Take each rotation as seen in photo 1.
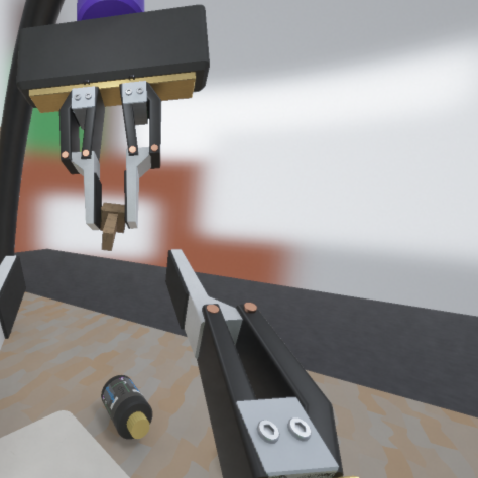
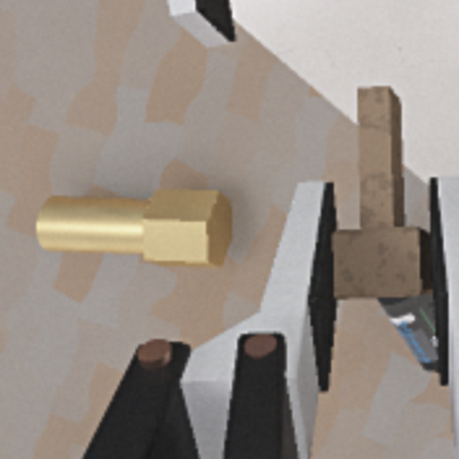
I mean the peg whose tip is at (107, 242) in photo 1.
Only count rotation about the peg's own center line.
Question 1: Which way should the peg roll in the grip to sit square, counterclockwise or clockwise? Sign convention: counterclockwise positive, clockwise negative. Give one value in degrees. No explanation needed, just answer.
10.2
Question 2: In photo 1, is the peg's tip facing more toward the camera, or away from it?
toward
